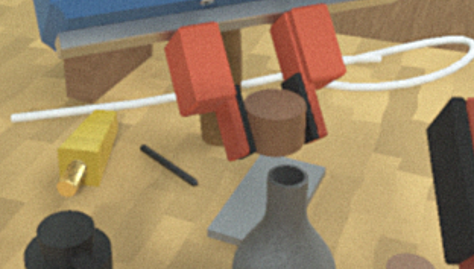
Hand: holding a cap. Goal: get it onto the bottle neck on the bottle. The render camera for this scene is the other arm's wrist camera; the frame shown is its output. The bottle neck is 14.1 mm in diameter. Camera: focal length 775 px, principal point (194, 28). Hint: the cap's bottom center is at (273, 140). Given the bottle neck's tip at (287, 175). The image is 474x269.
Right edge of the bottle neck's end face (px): (308, 176)
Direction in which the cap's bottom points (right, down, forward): [0.02, 0.91, 0.41]
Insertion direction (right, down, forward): [0.01, 0.91, 0.41]
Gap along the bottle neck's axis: 15.3 mm
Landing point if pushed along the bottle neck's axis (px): (272, 179)
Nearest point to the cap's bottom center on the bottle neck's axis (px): (289, 137)
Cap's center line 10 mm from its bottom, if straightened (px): (274, 114)

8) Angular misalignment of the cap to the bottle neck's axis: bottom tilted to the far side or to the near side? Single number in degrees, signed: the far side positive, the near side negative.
0
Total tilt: 0°
